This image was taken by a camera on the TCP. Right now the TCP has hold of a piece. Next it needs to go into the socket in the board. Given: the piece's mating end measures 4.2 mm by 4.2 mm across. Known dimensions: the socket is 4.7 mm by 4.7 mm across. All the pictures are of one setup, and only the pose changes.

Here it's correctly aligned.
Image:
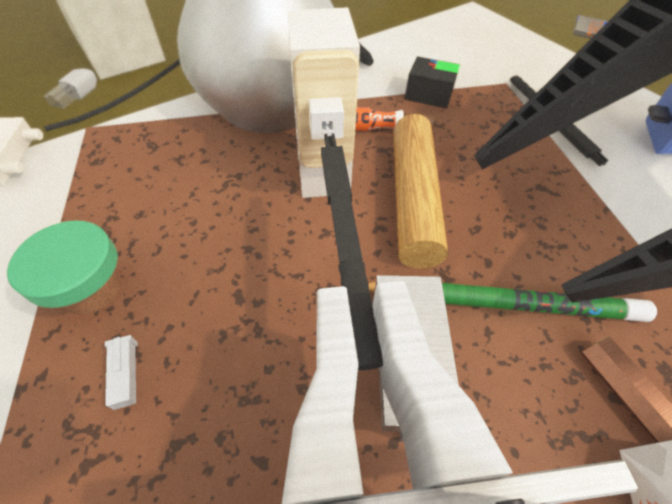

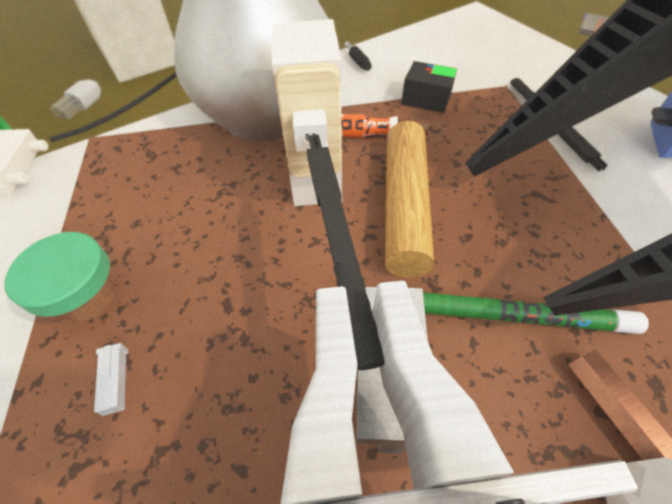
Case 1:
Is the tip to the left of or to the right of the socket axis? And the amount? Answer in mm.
Right, 1.3 mm

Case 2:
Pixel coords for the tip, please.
[313, 138]

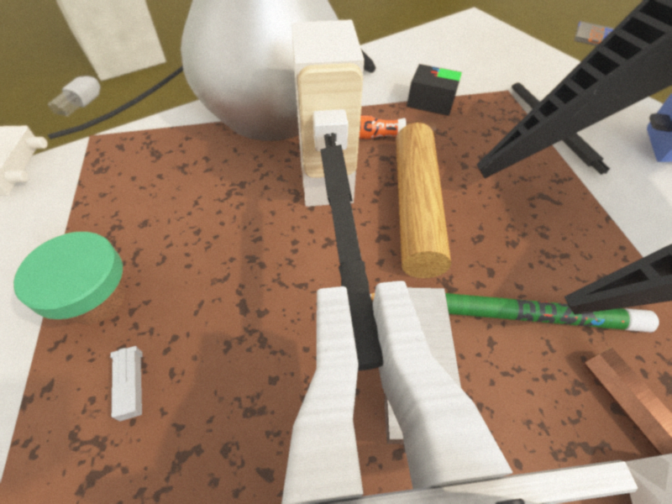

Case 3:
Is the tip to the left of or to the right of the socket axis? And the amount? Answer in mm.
Left, 0.8 mm

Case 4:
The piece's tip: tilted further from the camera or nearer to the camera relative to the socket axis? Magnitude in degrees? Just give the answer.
0°

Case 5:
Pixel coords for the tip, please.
[329, 137]

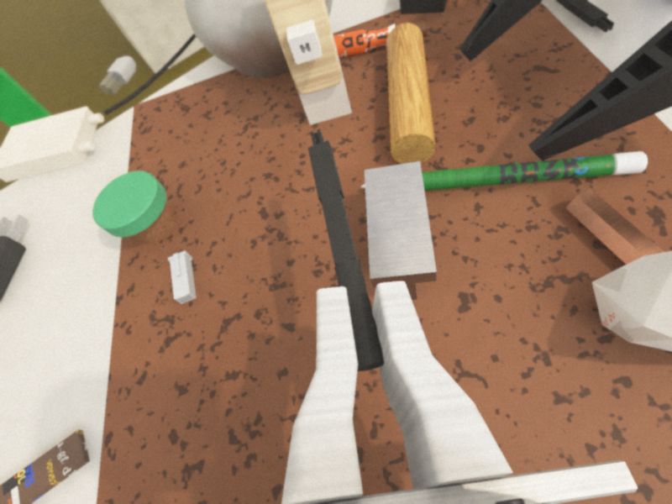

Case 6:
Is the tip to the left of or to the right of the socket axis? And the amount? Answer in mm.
Left, 1.2 mm

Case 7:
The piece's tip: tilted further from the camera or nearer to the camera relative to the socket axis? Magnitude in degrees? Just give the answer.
Further, 2°

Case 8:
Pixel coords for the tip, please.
[316, 133]

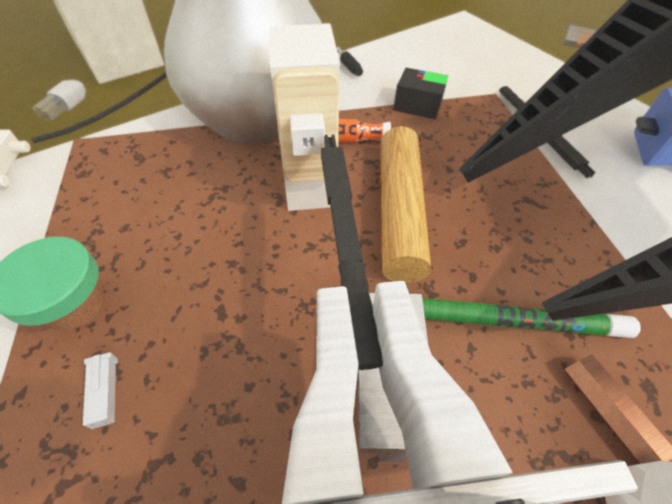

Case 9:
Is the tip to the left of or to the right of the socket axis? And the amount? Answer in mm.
Right, 8.8 mm

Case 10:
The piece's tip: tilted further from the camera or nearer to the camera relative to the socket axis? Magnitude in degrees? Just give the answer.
0°

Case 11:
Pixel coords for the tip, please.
[329, 138]

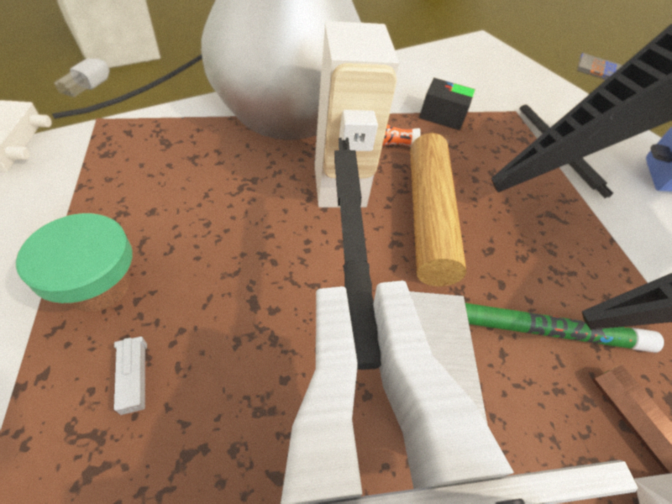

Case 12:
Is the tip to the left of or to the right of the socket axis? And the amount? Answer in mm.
Left, 6.8 mm

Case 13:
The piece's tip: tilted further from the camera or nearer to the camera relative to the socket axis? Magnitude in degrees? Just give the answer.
Further, 1°

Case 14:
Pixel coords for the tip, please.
[343, 141]

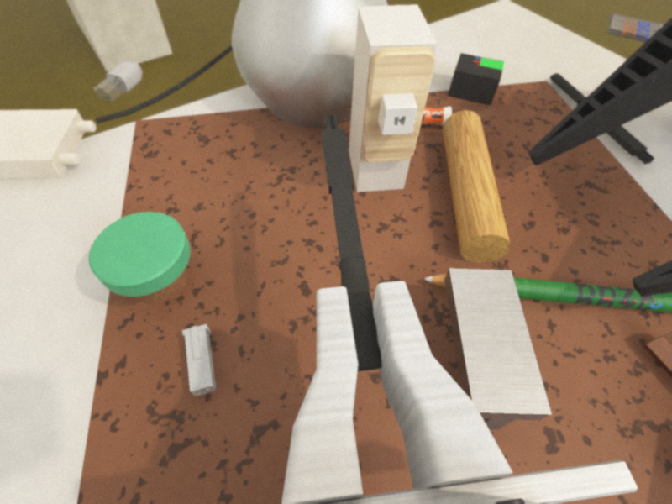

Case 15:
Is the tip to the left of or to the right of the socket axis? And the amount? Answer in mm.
Left, 26.8 mm

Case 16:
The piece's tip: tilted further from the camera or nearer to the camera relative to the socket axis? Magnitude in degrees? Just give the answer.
Nearer, 6°

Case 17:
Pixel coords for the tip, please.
[330, 117]

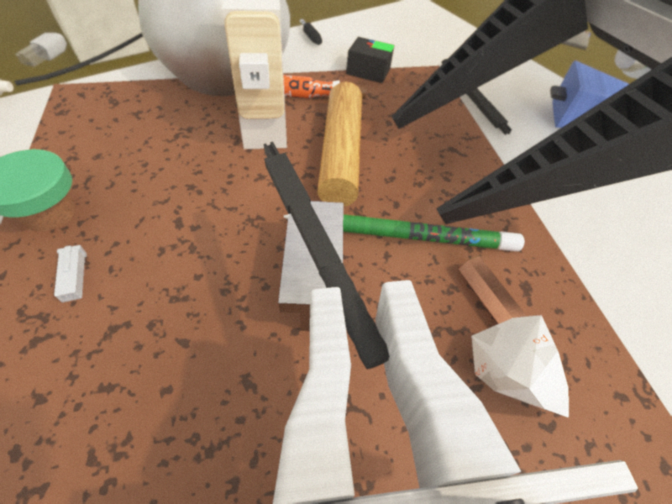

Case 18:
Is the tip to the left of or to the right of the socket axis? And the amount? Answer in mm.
Right, 5.7 mm

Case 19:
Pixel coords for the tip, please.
[268, 146]
